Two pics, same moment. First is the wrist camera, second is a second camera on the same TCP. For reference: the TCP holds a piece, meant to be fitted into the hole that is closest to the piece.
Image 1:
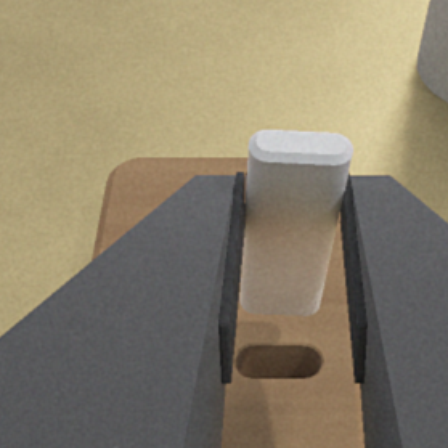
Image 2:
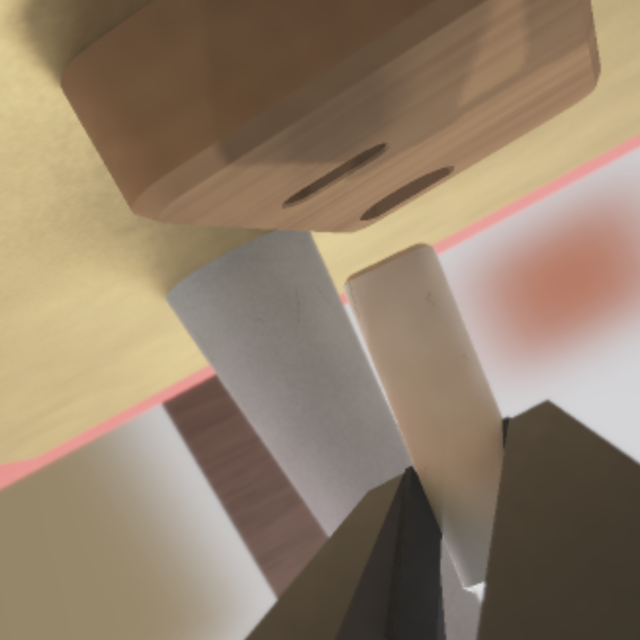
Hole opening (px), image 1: (278, 360)
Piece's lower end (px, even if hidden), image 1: (279, 303)
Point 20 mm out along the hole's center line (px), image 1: (276, 274)
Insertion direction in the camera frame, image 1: [0.00, 0.66, 0.75]
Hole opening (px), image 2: (335, 176)
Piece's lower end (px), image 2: (385, 261)
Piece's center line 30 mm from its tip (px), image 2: (487, 514)
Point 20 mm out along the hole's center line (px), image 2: (426, 345)
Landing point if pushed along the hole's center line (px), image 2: (341, 179)
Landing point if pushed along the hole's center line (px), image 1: (280, 344)

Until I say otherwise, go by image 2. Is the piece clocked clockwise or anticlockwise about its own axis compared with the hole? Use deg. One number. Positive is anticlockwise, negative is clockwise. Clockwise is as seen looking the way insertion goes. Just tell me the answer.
0

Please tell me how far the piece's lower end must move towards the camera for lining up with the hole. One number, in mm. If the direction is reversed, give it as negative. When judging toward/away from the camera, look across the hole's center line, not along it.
2.9

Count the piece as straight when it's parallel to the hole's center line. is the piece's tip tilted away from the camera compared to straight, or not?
yes

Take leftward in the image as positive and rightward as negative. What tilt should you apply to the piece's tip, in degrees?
6°

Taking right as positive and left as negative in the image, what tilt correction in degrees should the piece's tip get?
-6°

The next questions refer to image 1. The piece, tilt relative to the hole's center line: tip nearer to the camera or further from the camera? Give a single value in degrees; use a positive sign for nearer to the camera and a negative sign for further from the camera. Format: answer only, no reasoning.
-10
